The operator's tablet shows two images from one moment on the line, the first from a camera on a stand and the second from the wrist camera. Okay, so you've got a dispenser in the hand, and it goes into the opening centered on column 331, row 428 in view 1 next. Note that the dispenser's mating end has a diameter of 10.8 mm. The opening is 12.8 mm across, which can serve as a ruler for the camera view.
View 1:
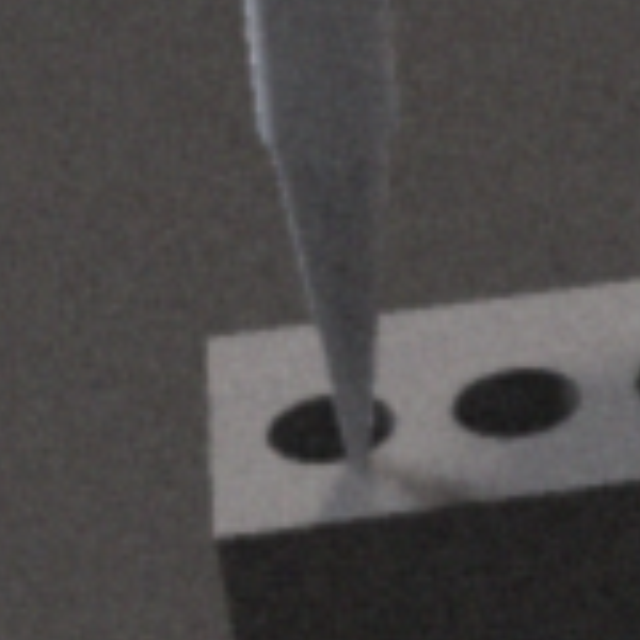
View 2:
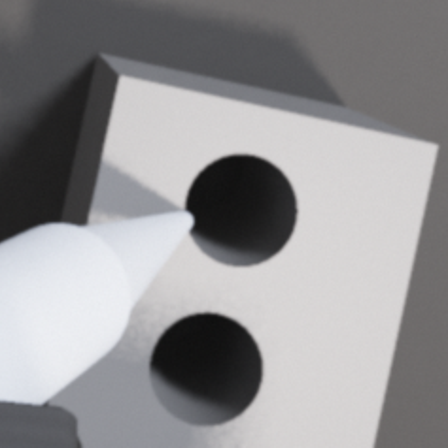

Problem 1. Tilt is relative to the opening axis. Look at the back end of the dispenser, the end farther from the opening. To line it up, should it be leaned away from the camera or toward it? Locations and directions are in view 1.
Away
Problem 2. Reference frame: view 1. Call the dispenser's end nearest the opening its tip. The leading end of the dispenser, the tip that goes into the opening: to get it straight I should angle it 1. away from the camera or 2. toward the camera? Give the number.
2
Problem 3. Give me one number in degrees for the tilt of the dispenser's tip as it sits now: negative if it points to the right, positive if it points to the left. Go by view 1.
+2.8°
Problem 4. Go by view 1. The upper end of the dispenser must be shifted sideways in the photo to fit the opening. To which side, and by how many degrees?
Left, 2.8°
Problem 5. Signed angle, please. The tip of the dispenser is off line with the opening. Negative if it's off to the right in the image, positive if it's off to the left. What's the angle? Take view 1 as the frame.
2.8°
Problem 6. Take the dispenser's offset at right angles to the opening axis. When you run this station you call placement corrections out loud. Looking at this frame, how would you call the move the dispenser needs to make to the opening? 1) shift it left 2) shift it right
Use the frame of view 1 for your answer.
1
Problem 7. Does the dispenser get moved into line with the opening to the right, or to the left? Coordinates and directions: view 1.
left
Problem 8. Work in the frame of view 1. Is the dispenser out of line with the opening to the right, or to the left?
right
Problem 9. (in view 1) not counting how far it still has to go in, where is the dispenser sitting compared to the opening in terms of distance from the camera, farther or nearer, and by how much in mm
nearer, 6.3 mm
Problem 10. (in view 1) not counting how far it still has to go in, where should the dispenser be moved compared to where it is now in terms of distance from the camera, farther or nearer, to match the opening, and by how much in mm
farther, 6.3 mm
